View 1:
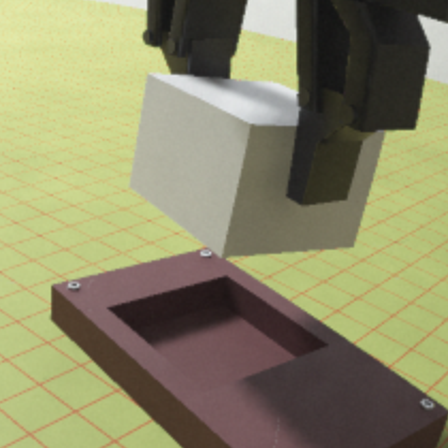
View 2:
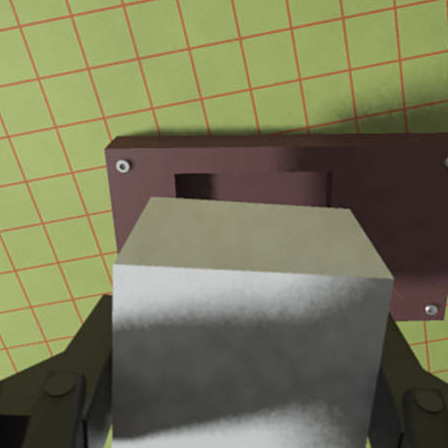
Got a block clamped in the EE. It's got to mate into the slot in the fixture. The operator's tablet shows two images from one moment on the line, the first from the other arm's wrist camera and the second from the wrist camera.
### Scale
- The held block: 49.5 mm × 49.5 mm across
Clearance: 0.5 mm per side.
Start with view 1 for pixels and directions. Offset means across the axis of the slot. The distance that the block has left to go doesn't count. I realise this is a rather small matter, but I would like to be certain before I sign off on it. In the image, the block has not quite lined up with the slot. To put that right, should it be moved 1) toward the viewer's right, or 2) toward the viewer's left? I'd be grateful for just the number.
2

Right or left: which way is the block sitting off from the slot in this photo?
right

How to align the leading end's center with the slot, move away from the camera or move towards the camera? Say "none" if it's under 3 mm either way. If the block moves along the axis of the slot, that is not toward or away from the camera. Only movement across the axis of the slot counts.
towards

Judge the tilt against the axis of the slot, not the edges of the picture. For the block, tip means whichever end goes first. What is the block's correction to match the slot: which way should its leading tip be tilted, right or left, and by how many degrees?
Right, 5 degrees

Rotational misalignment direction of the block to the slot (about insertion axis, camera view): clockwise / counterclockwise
clockwise

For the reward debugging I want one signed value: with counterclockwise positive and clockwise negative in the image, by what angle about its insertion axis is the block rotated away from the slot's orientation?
-5°

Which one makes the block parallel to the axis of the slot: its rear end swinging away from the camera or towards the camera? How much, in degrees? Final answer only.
3° towards

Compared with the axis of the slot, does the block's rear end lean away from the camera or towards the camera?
away
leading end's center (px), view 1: (240, 215)
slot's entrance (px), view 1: (217, 326)
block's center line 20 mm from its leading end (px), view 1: (254, 152)
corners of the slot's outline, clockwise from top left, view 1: (106, 307), (226, 275), (329, 345), (204, 392)
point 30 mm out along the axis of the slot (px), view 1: (230, 238)
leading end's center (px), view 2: (244, 292)
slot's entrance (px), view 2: (254, 242)
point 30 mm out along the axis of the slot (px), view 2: (255, 297)
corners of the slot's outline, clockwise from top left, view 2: (174, 173), (332, 171), (326, 303), (184, 306)
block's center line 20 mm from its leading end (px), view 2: (245, 339)
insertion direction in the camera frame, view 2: [-0.03, -0.34, 0.94]
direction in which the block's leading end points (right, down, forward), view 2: [-0.06, -0.25, 0.97]
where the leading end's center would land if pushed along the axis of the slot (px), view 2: (246, 228)
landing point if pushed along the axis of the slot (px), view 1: (224, 318)
